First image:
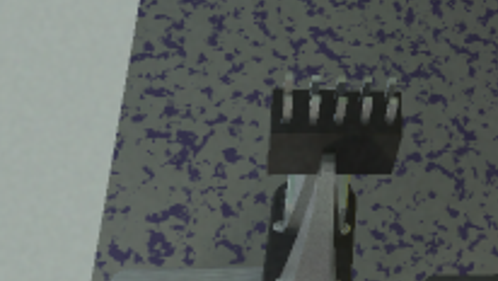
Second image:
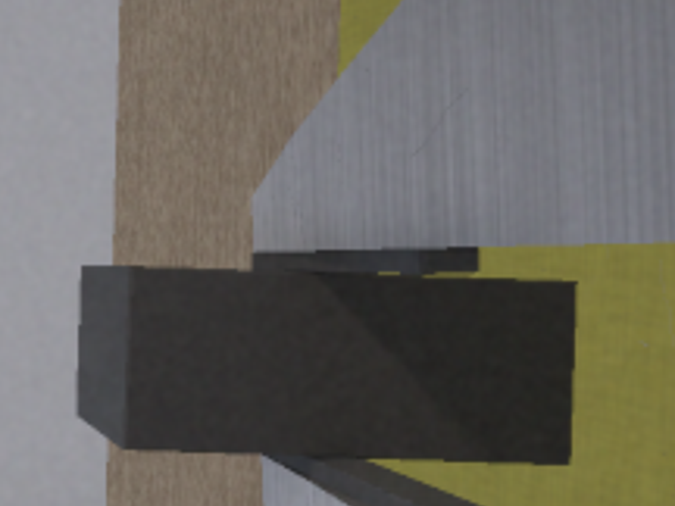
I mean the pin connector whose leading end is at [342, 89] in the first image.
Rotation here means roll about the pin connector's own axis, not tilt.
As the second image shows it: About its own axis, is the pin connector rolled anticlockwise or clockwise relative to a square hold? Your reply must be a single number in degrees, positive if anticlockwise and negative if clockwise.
-4.2
